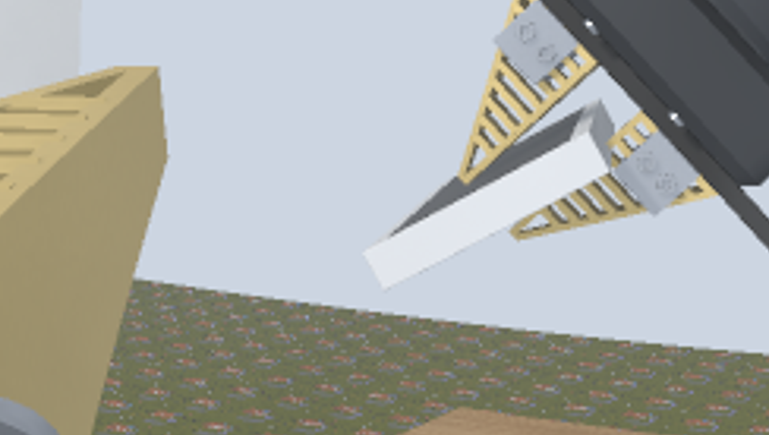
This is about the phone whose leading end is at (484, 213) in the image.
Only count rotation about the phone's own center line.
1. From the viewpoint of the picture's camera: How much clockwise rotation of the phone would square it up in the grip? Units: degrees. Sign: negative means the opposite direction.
-14
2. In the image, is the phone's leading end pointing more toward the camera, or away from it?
toward
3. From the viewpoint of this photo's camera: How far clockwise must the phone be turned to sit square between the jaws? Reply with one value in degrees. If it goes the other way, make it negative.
-14
